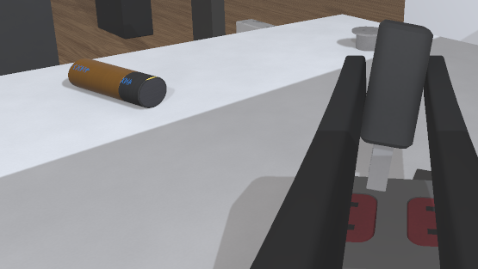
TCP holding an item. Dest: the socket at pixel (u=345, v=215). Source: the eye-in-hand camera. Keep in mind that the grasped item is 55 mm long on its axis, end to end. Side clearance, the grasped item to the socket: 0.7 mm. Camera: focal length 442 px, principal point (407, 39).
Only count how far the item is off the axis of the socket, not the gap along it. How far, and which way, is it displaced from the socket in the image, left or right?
10.1 mm right

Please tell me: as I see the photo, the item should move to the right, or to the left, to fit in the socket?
To the left

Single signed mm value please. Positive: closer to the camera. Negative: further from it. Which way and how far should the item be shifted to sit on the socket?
-5.8

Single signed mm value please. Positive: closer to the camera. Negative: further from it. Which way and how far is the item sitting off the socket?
5.8

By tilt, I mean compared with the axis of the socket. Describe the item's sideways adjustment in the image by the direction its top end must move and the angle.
Left, 8°

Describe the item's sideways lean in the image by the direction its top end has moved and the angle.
Right, 8°

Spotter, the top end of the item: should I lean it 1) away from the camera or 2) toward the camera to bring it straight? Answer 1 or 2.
2

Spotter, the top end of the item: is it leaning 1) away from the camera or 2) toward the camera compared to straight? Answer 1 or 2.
1
